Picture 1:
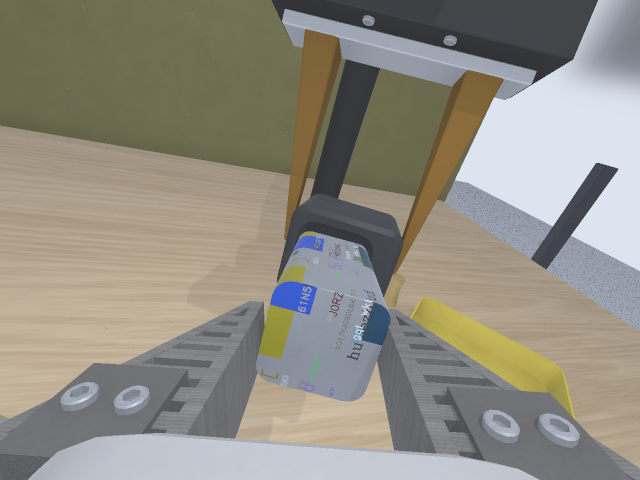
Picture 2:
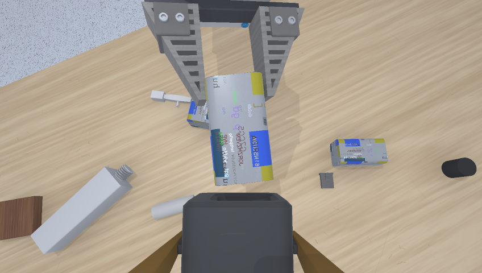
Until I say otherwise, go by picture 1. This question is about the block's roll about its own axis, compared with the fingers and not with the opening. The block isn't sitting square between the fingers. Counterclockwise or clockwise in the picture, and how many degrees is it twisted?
Clockwise, 13°
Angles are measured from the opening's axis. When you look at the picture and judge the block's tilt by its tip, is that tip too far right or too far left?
The tip is too far left.
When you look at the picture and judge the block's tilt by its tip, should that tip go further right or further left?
The tip should go further right.
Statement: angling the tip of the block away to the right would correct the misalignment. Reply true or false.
true
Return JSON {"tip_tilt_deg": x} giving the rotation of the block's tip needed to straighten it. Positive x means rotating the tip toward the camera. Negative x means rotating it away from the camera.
{"tip_tilt_deg": 4}
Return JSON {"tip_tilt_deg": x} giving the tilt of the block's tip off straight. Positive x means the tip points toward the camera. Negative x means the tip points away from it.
{"tip_tilt_deg": -4}
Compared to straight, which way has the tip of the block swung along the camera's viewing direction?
Away from the camera
